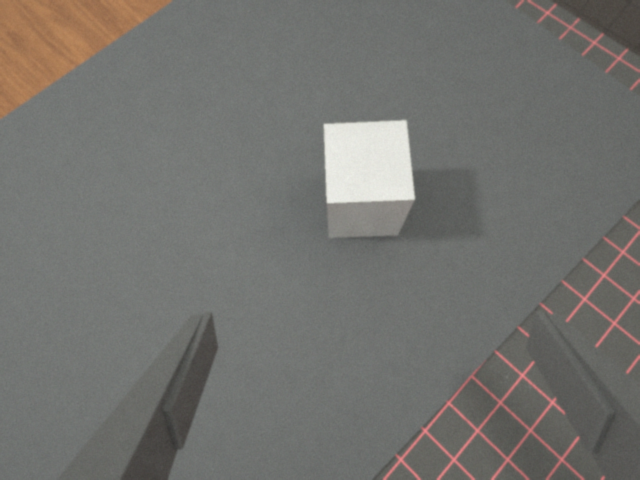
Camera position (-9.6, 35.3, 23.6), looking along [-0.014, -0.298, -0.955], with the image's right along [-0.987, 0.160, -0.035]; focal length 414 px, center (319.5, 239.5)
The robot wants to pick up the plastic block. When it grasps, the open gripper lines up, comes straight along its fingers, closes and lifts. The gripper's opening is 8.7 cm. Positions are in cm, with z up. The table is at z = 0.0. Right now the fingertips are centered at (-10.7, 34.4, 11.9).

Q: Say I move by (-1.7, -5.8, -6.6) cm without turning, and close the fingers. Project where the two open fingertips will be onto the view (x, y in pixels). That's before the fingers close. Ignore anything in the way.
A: (279, 213) and (464, 211)

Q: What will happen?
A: The fingers miss it, and close on air.
